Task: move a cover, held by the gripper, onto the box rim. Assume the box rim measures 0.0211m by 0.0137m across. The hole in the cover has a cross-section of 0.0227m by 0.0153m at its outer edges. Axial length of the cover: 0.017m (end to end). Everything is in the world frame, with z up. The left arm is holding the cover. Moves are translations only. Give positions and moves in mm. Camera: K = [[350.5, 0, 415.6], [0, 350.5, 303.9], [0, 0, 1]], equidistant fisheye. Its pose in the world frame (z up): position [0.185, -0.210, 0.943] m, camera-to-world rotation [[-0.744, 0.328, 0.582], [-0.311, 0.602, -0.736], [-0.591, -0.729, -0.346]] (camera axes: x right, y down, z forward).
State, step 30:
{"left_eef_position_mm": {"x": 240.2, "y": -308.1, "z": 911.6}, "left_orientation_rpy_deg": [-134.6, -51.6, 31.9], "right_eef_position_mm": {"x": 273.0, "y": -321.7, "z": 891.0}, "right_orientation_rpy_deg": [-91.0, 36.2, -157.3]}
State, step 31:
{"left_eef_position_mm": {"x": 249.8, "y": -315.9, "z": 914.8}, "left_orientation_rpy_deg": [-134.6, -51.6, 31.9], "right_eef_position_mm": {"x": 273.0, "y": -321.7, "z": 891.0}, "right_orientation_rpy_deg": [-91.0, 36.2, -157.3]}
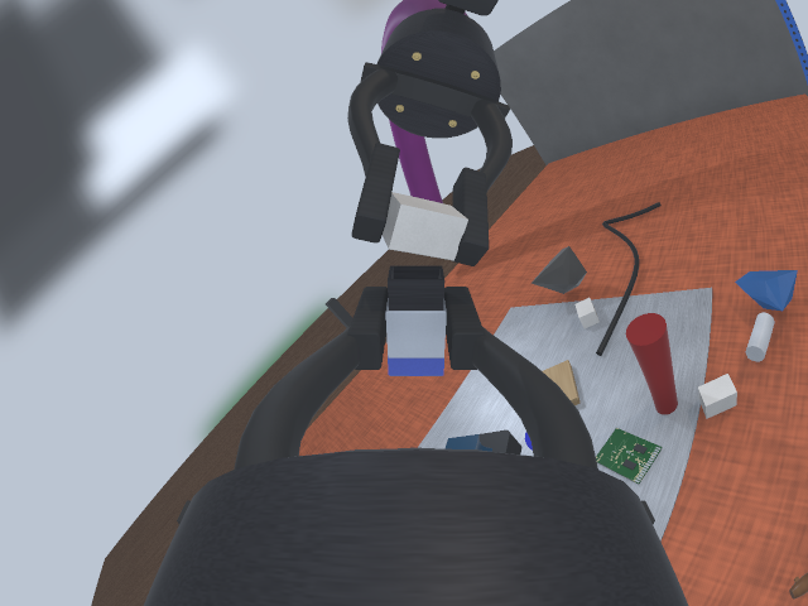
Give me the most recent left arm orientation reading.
[-134.6, -51.6, 31.9]
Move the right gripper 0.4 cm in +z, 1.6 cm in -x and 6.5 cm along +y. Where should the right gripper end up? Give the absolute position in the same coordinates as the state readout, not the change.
{"x": 257.0, "y": -256.7, "z": 895.0}
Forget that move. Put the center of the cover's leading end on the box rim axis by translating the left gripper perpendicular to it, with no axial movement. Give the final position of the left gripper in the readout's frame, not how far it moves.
{"x": 248.9, "y": -313.5, "z": 914.7}
